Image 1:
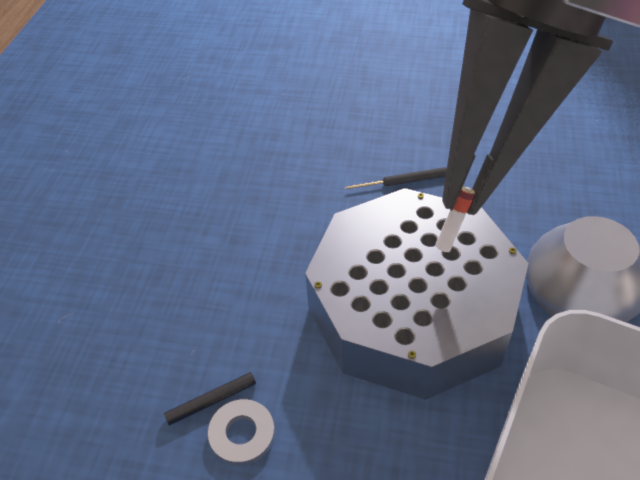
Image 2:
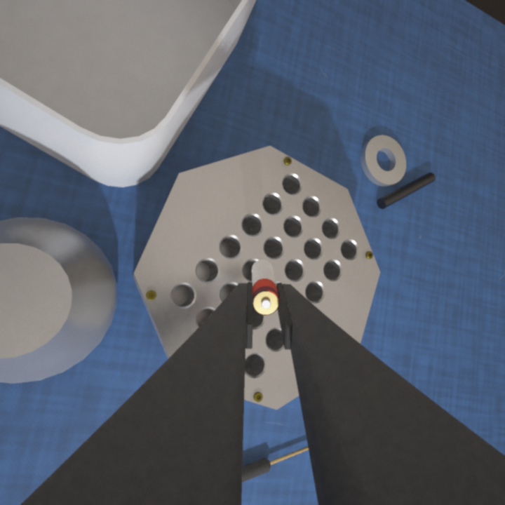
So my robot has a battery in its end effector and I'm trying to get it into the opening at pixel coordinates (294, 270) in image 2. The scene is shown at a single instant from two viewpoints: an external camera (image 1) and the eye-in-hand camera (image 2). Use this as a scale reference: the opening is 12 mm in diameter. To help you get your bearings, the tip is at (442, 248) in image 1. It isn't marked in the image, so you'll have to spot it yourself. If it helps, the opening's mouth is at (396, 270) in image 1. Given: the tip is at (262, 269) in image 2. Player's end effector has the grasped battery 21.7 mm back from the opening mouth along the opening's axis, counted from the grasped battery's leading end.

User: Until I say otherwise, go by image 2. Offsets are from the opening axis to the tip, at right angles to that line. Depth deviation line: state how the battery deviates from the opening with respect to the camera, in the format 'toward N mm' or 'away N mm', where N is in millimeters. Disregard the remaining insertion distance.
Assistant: toward 29.5 mm

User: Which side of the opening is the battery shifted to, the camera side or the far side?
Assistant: The camera side, 29.5 mm.

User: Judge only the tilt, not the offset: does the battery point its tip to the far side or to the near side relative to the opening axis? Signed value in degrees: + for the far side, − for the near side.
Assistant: +22

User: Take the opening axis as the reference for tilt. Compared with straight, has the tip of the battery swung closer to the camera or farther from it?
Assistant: farther

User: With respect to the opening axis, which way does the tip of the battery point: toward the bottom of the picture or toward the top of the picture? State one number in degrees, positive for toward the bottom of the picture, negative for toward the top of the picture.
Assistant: -18

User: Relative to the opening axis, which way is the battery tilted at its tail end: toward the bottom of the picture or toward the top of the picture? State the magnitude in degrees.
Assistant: 18° down
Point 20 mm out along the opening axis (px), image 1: (397, 252)
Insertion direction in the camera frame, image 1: [0.04, 0.65, 0.76]
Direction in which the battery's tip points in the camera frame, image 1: [-0.28, 0.85, 0.45]
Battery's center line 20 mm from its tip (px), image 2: (263, 282)
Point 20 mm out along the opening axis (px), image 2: (311, 268)
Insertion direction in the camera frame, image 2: [-0.34, 0.10, 0.93]
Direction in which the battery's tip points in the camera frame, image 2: [0.00, -0.25, 0.97]
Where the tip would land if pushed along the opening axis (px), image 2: (248, 271)
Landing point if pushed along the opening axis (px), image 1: (439, 268)

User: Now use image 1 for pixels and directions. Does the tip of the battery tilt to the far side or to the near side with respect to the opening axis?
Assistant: Near side

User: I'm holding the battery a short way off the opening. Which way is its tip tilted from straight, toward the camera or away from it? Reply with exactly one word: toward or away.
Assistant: toward
